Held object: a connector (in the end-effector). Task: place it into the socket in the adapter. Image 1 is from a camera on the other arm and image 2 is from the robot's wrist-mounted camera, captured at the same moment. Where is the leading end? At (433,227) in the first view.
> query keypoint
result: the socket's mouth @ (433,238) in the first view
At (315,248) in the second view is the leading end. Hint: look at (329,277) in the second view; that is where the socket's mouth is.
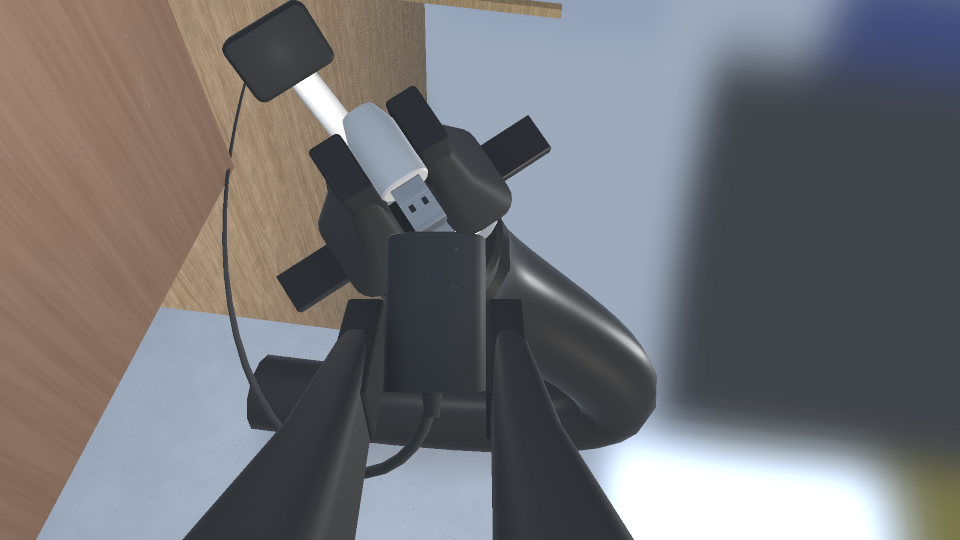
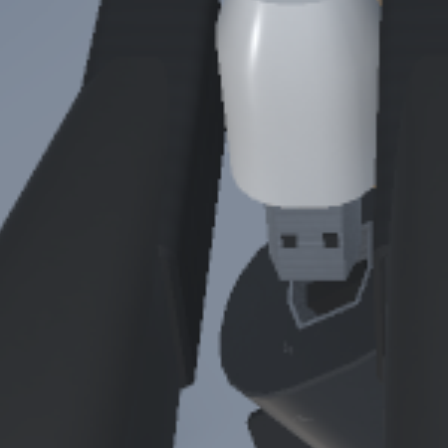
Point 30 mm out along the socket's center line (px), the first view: (435,119)
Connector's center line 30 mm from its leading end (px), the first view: (366,126)
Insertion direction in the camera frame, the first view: [0.00, 0.99, -0.14]
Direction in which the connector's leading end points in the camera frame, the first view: [0.55, 0.83, -0.10]
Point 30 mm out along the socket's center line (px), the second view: (107,84)
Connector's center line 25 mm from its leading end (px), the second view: (301,47)
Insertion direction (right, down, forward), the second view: [0.55, 0.64, 0.53]
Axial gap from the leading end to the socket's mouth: 0.23 cm
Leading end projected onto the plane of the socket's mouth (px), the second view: (330,261)
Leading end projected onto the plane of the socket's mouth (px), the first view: (433,236)
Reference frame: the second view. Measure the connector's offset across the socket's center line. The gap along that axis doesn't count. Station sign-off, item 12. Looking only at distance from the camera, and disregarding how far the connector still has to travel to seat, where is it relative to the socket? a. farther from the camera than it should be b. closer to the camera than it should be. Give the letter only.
a
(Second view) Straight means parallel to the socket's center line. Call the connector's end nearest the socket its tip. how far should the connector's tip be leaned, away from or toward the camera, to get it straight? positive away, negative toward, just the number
-21.9°
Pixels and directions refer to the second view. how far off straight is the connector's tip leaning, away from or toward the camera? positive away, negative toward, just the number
+21.9°
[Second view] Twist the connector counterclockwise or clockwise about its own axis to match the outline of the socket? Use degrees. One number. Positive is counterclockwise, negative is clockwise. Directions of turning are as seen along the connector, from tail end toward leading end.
0.7
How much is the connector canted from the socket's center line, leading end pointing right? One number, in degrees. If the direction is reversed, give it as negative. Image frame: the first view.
33.4
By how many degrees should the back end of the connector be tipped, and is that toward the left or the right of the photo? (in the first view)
33.4°, toward the right.
